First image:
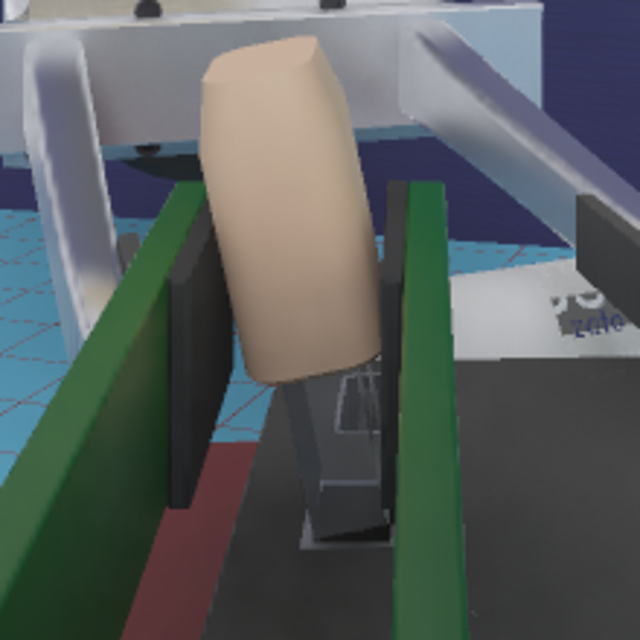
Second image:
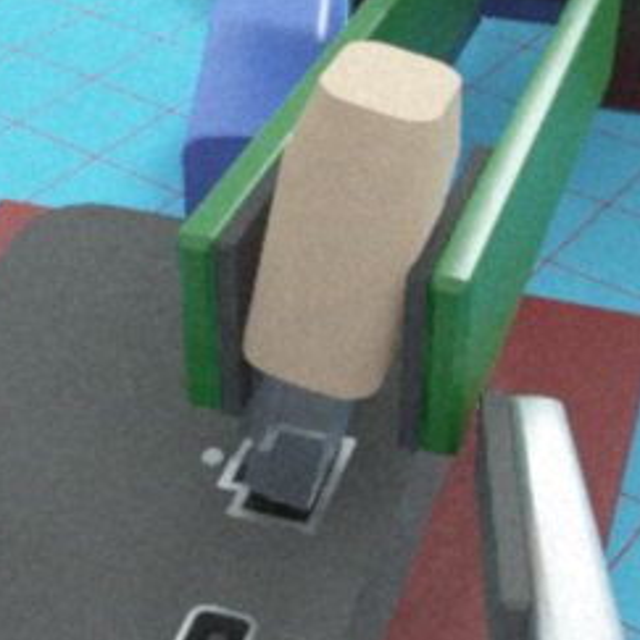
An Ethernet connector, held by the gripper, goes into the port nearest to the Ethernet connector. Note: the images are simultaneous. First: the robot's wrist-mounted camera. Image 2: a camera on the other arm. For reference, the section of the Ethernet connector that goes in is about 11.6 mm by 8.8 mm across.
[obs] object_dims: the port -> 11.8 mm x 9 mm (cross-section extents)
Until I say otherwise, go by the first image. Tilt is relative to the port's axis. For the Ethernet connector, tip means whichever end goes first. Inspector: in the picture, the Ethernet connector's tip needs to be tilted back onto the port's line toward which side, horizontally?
Left

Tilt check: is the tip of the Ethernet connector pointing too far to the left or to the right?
right

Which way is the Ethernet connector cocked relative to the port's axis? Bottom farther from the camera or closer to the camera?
Farther

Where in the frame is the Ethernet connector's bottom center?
(353, 496)

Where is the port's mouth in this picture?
(354, 512)

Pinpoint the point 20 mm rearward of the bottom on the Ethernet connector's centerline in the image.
(309, 286)

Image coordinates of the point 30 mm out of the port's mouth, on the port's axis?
(348, 178)

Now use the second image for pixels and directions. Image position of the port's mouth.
(292, 476)

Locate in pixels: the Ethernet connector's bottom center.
(293, 466)

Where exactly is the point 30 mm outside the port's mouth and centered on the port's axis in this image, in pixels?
(286, 222)

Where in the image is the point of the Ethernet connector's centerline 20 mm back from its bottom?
(335, 299)

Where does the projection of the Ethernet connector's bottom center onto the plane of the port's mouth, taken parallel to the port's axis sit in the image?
(293, 476)

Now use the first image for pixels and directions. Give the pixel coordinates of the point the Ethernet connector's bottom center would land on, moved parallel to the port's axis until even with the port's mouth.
(354, 512)
